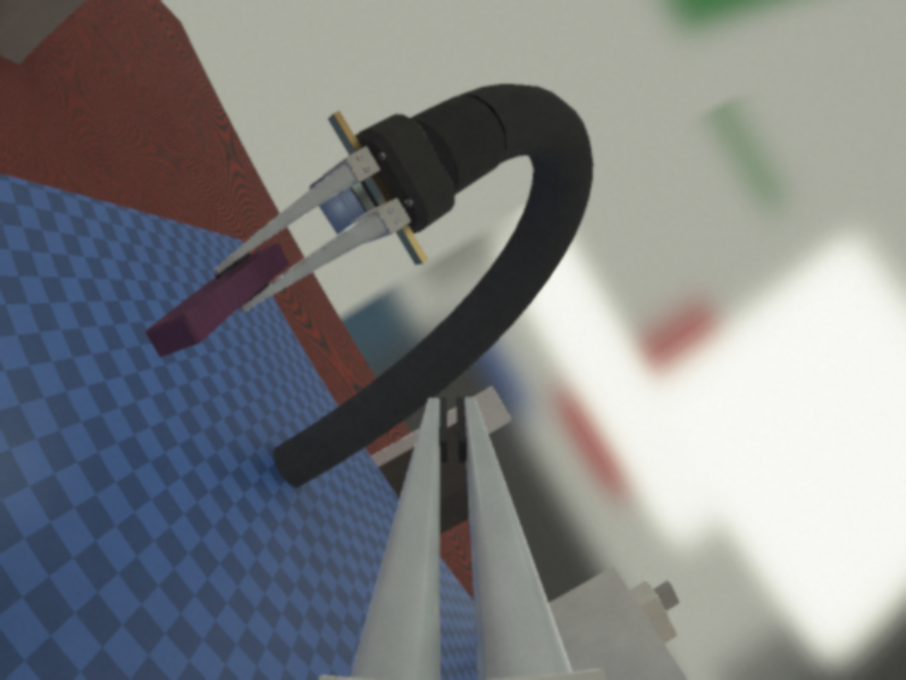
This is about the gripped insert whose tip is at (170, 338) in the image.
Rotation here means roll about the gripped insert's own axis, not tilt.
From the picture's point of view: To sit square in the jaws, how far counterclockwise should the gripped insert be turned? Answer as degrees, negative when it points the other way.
9
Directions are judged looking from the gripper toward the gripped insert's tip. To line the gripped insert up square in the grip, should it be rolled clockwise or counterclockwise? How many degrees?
clockwise, 9 deg
